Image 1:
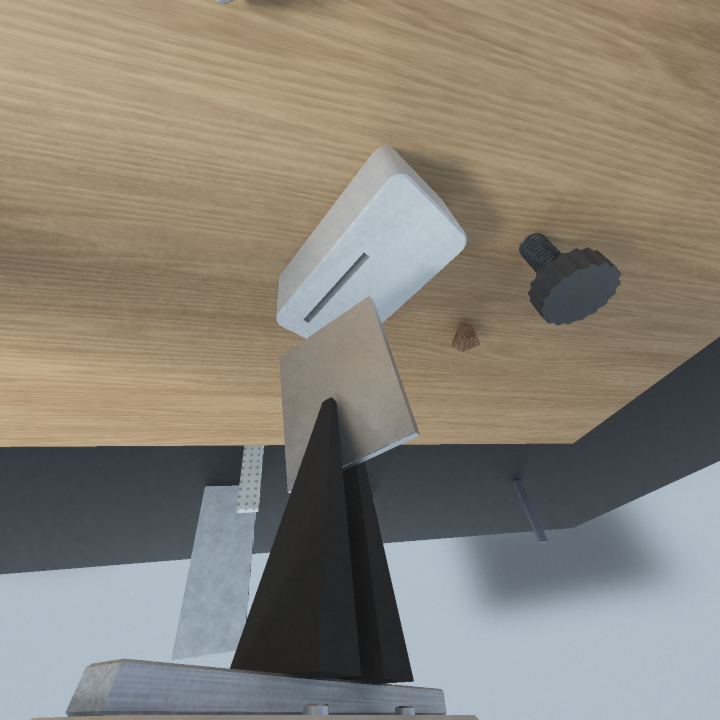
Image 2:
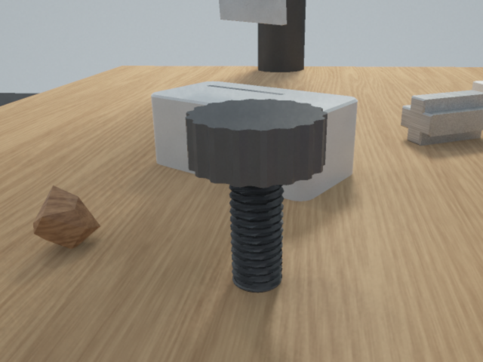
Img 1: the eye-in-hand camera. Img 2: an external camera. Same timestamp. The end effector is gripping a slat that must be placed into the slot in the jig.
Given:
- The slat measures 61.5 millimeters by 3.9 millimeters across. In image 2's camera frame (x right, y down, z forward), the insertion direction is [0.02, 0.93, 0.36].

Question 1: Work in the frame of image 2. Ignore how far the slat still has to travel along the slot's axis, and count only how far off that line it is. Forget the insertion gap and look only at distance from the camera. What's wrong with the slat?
Too far from the camera.

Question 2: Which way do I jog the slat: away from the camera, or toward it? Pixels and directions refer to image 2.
toward

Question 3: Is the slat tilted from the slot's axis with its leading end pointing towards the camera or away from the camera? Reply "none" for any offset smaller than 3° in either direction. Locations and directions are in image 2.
away

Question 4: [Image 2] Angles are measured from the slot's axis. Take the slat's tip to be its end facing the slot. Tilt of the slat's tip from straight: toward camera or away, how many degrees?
Away, 4.8°

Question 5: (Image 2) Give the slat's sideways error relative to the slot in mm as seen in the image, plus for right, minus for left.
+5.5 mm

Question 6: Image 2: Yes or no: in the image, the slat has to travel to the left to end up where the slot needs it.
Yes

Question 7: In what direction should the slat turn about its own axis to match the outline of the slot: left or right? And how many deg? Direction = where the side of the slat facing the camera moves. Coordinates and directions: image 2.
13.4° right

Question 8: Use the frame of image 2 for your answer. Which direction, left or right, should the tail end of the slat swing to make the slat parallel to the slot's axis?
right

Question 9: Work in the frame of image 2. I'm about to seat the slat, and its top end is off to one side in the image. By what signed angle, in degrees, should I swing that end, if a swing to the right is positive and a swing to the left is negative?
3.0°

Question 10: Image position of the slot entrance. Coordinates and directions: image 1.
[334, 290]

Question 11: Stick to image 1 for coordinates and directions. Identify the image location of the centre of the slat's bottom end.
[323, 329]

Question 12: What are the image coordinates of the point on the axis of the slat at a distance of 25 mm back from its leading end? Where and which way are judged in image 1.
[330, 366]

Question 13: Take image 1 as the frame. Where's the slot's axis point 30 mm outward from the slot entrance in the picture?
[337, 322]

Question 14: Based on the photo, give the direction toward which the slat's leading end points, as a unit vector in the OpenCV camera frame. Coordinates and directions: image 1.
[-0.20, -0.77, 0.61]

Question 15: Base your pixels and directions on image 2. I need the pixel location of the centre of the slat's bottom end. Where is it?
[251, 21]

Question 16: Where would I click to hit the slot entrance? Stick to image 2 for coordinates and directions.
[243, 89]

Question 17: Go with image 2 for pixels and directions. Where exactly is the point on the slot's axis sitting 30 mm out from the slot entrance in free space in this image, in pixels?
[242, 42]

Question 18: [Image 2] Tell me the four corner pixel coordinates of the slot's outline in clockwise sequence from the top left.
[206, 85], [210, 85], [285, 93], [281, 95]

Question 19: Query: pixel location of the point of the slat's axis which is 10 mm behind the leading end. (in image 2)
[250, 5]

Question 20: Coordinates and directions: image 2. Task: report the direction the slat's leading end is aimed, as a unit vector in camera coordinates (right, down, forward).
[0.07, 0.90, 0.43]

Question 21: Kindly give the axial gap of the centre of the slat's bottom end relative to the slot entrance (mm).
41.9

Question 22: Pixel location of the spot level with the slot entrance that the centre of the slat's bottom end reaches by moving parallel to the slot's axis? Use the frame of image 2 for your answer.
[251, 87]

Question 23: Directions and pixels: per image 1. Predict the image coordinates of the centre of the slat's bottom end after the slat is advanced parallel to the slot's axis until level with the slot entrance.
[320, 283]
